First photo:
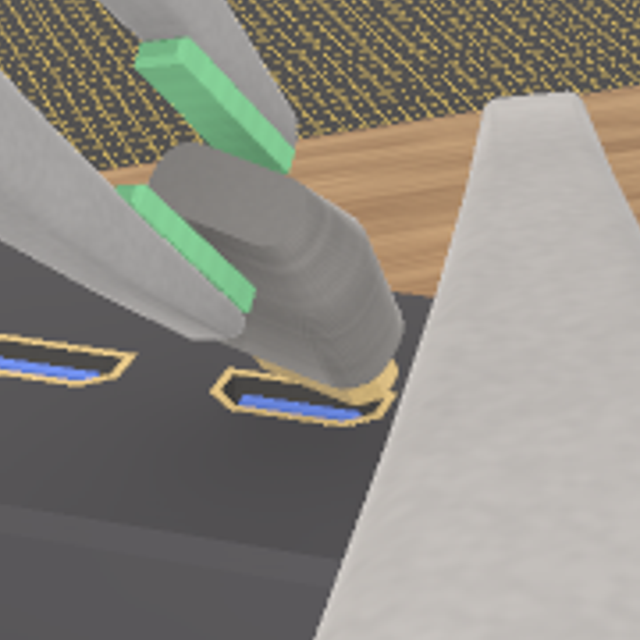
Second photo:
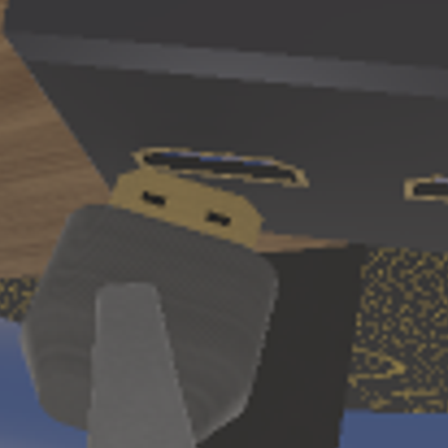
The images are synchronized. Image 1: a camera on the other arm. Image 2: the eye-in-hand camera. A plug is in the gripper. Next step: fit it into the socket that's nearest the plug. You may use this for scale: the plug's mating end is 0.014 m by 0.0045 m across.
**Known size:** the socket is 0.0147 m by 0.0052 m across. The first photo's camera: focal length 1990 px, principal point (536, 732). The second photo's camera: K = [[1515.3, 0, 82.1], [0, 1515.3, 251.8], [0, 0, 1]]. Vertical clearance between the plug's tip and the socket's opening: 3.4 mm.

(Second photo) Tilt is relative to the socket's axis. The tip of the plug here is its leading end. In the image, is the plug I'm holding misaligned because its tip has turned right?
Yes
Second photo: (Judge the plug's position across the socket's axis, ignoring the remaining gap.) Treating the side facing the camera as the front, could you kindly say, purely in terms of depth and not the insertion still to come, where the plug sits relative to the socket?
Behind it
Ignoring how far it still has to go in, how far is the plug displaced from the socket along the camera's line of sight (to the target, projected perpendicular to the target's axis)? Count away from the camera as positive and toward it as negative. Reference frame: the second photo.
+0.8 mm
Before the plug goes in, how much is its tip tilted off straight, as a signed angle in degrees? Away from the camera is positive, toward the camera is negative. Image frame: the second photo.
+34°
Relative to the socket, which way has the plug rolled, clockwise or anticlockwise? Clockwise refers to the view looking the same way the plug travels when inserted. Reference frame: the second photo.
Clockwise
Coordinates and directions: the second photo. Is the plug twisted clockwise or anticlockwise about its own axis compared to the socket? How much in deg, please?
Clockwise, 14°
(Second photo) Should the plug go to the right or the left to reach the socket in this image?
The right
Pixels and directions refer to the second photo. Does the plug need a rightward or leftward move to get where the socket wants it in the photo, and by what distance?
Rightward, 2.0 mm
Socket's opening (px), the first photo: (298, 399)
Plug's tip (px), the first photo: (320, 367)
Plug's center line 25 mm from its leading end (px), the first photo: (240, 217)
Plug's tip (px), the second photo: (190, 198)
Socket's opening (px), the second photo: (218, 165)
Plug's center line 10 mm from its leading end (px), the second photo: (167, 267)
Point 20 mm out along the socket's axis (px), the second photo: (183, 372)
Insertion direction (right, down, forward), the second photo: [0.18, -0.96, 0.23]
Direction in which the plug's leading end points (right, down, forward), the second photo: [0.26, -0.64, 0.72]
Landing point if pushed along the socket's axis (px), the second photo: (196, 164)
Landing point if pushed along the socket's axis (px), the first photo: (322, 400)
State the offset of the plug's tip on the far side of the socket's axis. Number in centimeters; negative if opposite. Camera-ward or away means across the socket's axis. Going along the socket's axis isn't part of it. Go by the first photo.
-0.04
